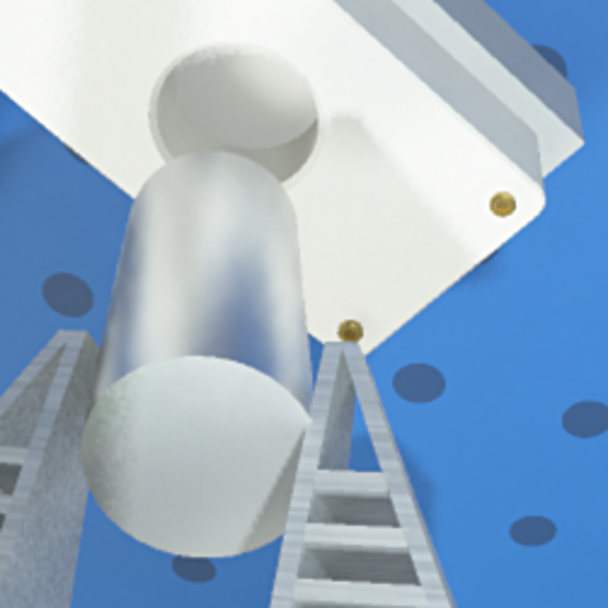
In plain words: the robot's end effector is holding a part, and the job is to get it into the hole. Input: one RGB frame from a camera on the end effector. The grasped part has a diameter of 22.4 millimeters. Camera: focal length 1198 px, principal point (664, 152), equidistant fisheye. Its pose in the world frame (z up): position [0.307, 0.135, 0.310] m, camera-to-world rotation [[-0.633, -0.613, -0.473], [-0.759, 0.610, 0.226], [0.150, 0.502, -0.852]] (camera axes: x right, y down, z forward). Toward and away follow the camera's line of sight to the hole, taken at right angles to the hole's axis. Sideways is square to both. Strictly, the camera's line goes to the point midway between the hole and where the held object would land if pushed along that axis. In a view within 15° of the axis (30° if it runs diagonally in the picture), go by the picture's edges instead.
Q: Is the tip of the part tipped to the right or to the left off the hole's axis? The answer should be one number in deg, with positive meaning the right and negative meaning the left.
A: -5
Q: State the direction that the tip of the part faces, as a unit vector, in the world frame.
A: [-0.01, 0.23, -0.97]
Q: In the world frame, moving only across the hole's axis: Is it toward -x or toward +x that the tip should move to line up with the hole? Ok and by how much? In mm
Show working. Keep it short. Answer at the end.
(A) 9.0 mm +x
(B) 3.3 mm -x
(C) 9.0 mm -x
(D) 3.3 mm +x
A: Move to the right ≈ -1.4 mm, along [-0.91, -0.41, 0.00]
Move further from the camera ≈ -5.0 mm, along [-0.41, 0.91, 0.00]
x: -1.4 × -0.91 + -5.0 × -0.41 = 3.3 mm
Final answer: D
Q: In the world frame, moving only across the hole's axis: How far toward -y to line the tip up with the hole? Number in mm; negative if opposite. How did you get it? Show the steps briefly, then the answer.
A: Move to the right ≈ -1.4 mm, along [-0.91, -0.41, 0.00]
Move further from the camera ≈ -5.0 mm, along [-0.41, 0.91, 0.00]
y: -1.4 × -0.41 + -5.0 × 0.91 = -4.0 mm
Final answer: 4.0
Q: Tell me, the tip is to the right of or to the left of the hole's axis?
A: right
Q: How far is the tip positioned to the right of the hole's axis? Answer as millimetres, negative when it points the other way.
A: 1.4
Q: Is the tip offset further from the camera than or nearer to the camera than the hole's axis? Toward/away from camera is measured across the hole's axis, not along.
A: further
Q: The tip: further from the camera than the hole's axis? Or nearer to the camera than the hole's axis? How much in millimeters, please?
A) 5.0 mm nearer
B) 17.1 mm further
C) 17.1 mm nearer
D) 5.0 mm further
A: D
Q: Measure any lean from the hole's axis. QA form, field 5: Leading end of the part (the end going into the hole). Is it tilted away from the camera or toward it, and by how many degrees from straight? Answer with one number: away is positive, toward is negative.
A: 12°
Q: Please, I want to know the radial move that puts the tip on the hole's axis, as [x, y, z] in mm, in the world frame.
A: [3.4, -4.0, 0.0]
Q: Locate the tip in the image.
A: (213, 232)
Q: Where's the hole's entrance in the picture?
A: (235, 123)
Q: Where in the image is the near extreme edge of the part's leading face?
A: (235, 154)
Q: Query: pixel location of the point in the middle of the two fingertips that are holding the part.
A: (212, 354)
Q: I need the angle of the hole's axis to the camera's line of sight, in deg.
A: 30 degrees
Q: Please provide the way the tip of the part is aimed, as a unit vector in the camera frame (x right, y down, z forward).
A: [-0.31, -0.34, 0.89]
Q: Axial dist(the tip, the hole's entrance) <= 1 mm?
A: no
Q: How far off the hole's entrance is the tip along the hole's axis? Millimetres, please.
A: 19.6 mm
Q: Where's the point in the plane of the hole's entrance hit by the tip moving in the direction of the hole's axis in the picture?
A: (236, 155)
